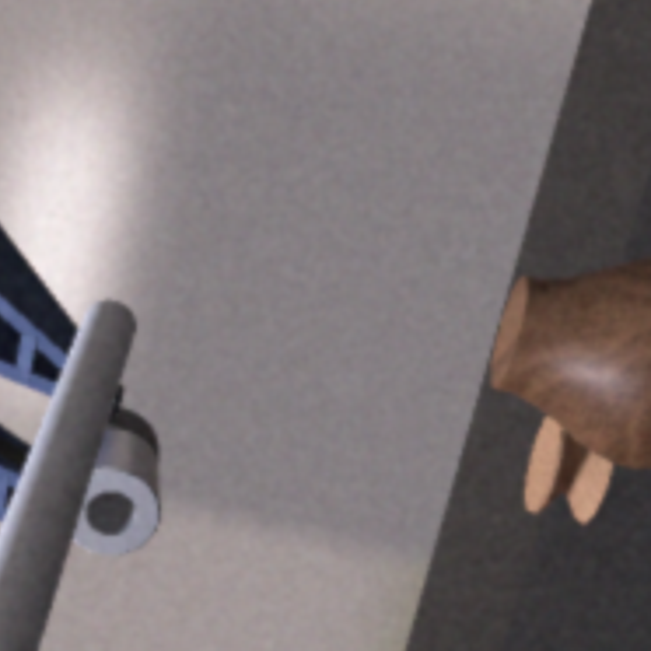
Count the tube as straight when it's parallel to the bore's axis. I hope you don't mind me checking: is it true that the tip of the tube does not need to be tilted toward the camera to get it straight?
Yes

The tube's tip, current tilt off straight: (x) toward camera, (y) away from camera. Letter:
x

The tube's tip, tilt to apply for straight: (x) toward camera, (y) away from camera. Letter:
y

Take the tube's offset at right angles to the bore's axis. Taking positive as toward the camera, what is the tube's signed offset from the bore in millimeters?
+31 mm

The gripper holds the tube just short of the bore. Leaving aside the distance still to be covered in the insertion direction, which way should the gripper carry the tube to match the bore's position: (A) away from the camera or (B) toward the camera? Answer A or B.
A

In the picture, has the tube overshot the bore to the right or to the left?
It has overshot to the left.

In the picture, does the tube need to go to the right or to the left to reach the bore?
It needs to go to the right.

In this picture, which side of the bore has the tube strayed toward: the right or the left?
It has strayed toward the left.

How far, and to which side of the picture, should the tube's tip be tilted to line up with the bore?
7° to the left

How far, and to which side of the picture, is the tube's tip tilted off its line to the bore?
7° to the right
